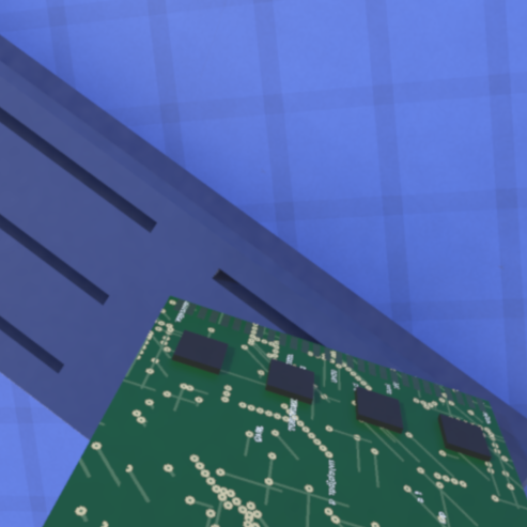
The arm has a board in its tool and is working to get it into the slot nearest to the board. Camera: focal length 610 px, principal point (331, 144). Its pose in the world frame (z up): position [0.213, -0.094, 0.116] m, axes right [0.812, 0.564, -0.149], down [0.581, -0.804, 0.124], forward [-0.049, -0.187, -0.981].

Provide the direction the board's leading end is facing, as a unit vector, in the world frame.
[-0.18, 0.00, -0.98]

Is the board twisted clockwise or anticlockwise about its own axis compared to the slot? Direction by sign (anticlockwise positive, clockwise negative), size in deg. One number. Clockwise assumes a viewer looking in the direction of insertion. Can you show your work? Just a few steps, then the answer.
Across its leading end, its midline runs from (173, 300) to (482, 402)
Matched to the slot, that would run from (190, 266) to (462, 433)
So it's rolled about 14° anticlockwise
Answer: 14

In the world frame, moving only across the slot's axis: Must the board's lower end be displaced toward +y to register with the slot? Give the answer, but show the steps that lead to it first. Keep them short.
Move to the right ≈ 3.4 mm, along [0.94, 0.34, 0.00]
Move further from the camera ≈ 4.9 mm, along [0.34, -0.94, 0.00]
y: 3.4 × 0.34 + 4.9 × -0.94 = -3.4 mm
Answer: no

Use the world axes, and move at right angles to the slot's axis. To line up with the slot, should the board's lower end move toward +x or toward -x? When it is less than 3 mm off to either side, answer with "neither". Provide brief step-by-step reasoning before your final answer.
Move to the right ≈ 3.4 mm, along [0.94, 0.34, 0.00]
Move further from the camera ≈ 4.9 mm, along [0.34, -0.94, 0.00]
x: 3.4 × 0.94 + 4.9 × 0.34 = 4.9 mm
Answer: +x

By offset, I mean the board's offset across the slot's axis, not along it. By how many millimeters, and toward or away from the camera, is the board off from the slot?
4.9 mm toward the camera.

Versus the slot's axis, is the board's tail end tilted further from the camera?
yes

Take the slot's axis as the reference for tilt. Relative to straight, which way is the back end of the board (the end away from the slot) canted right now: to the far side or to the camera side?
Far side

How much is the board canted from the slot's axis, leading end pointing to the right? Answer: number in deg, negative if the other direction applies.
-10

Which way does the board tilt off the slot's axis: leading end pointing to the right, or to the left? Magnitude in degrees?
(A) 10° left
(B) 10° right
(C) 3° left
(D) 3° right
A

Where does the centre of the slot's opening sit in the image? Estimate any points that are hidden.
(346, 369)

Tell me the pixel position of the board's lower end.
(331, 352)

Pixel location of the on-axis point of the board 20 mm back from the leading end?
(331, 432)

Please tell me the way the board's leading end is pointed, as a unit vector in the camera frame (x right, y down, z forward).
[0.00, -0.23, 0.97]

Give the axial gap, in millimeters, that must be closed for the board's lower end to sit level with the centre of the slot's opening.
5.2 mm

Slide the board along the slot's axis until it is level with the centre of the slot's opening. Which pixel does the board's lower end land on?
(335, 339)
